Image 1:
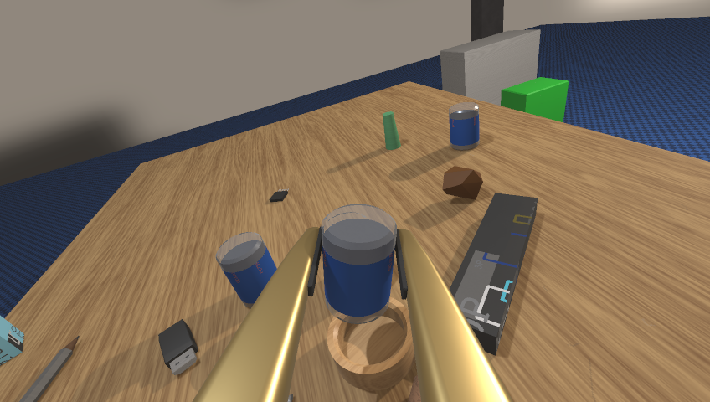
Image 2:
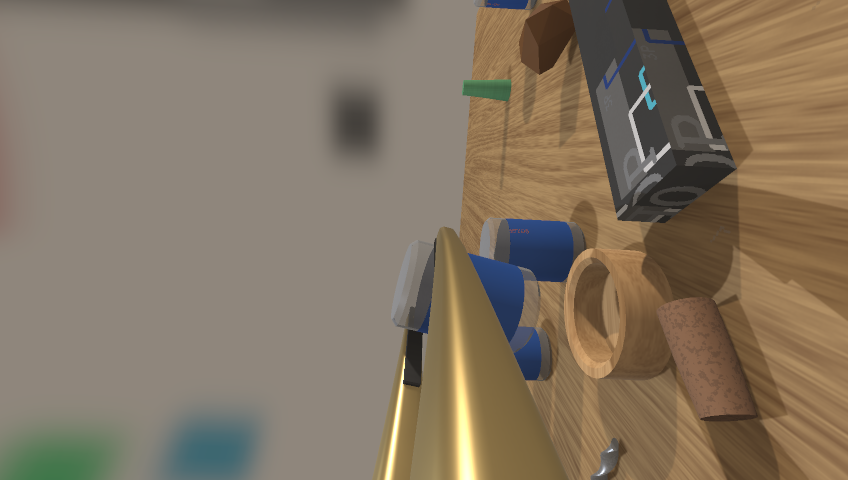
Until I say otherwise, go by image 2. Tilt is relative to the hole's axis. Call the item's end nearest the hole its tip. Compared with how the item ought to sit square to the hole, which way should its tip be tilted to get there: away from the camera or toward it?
Toward it
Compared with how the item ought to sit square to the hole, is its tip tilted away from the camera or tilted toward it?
Away from the camera
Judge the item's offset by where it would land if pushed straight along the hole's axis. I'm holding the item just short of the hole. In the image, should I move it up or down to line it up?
up
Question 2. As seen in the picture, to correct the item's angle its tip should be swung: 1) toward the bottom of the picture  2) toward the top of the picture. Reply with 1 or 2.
2
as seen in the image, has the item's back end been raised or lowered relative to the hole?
it's been raised.
